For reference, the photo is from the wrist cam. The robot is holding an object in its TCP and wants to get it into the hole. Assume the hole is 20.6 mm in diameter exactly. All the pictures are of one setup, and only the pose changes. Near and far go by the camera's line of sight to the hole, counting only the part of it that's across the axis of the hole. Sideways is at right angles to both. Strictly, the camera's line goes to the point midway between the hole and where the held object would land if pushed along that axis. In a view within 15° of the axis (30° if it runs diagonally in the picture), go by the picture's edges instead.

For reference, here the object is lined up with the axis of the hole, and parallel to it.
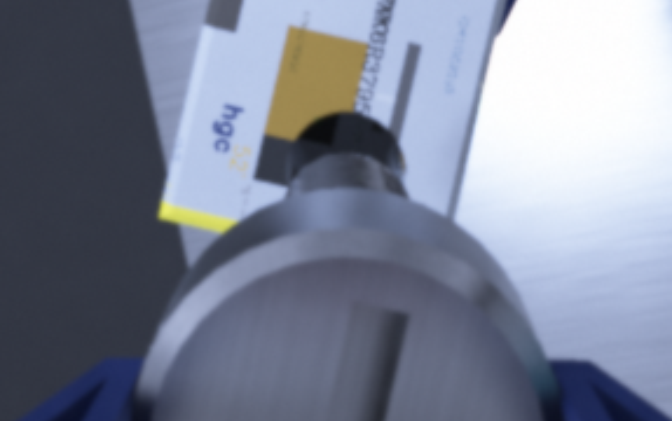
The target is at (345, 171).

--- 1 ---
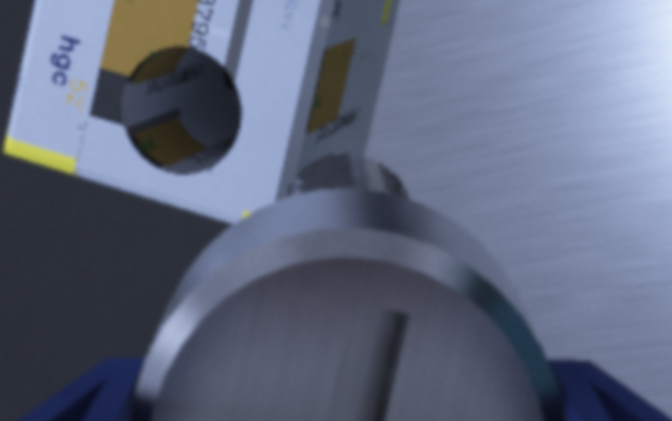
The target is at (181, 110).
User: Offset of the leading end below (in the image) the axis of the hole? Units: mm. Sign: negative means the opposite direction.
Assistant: 26.4
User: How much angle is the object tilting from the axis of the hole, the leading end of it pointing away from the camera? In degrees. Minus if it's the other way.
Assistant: 13
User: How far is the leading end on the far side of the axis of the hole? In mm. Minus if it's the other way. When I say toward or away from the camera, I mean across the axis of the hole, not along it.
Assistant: -19.1

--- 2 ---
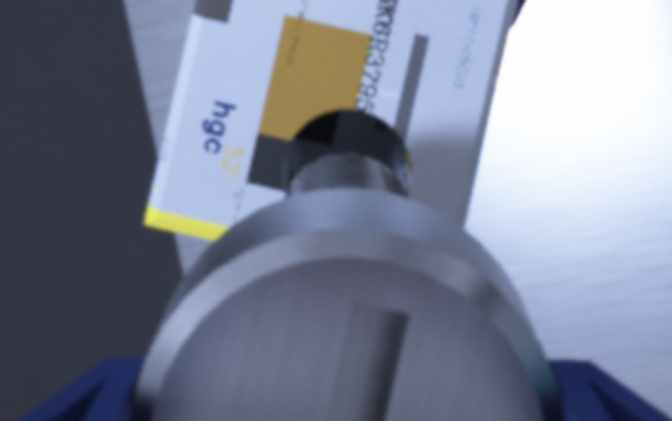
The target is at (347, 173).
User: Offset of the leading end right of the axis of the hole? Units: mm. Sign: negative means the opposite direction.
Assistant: -0.2
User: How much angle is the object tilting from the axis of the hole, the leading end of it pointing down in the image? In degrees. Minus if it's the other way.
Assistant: 0
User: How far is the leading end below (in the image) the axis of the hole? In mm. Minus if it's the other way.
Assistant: 3.4

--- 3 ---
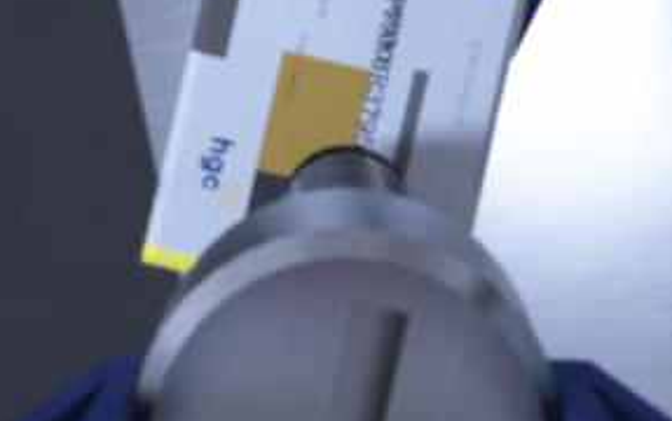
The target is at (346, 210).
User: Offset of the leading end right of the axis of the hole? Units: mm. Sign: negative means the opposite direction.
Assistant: 0.0
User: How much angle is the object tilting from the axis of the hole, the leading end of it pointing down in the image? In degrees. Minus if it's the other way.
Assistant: 0
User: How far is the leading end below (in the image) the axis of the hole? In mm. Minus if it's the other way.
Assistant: -1.9

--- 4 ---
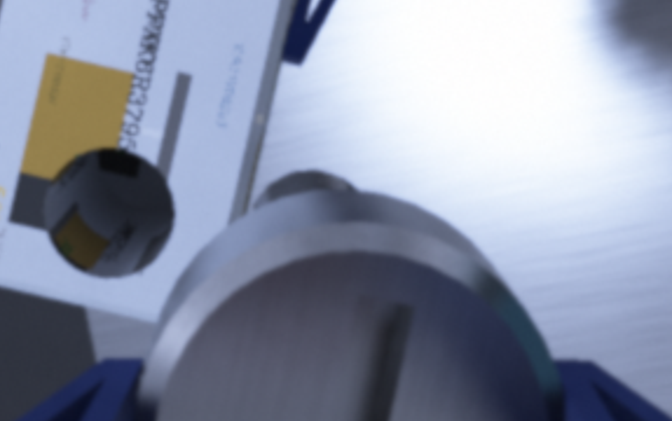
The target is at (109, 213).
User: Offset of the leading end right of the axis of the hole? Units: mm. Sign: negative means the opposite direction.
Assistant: 31.7
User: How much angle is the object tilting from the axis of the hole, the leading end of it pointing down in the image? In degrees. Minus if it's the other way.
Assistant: 2
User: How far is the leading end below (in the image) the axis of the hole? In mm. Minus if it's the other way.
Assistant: 0.2
